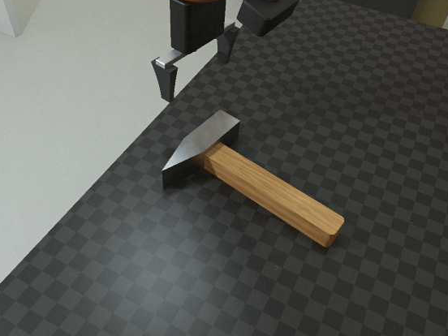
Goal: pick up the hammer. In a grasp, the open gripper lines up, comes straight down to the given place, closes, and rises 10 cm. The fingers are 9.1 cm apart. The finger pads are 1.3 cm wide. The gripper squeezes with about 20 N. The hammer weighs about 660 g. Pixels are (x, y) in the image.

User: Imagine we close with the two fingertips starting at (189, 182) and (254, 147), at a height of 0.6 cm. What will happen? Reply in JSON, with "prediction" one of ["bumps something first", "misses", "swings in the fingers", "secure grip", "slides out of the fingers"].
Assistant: {"prediction": "swings in the fingers"}
